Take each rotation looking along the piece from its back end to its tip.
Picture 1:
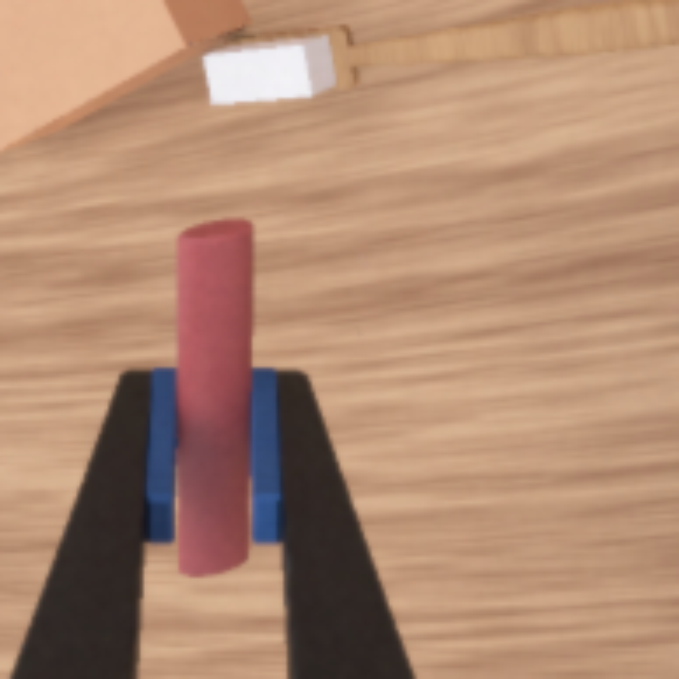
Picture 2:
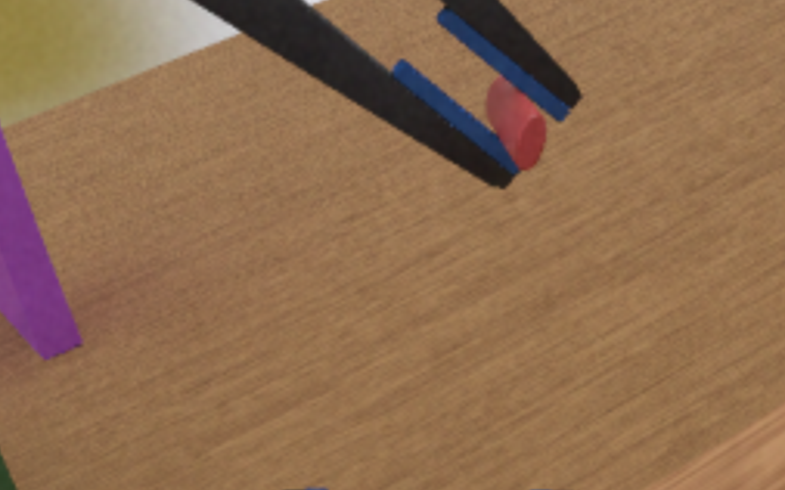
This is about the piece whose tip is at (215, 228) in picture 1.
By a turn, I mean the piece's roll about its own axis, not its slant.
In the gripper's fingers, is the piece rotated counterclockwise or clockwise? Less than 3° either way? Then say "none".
Clockwise

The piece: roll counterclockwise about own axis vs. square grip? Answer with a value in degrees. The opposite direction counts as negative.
-24.9
